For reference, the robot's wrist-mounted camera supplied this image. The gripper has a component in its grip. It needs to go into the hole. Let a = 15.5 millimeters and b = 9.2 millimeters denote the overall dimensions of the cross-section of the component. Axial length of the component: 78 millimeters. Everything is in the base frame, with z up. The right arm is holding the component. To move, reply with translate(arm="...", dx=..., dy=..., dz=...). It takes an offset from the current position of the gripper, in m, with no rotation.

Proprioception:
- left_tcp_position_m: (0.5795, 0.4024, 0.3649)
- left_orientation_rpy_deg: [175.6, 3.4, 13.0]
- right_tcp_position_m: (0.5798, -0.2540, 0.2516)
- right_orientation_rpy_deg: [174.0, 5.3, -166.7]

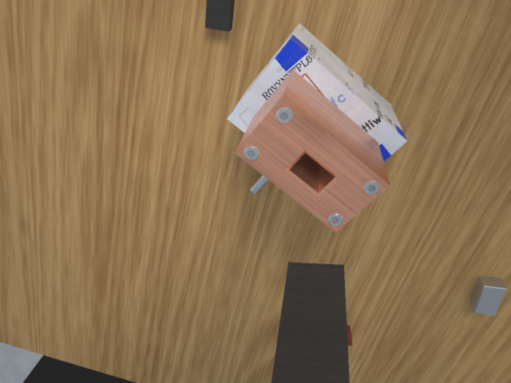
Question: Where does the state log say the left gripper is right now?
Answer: (0.5795, 0.4024, 0.3649)
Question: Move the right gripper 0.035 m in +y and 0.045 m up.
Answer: translate(arm="right", dx=0.0000, dy=0.0350, dz=0.0450)
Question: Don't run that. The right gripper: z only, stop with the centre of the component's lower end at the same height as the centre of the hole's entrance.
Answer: translate(arm="right", dx=0.0000, dy=0.0000, dz=-0.0672)
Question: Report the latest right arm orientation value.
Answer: [174.0, 5.3, -166.7]
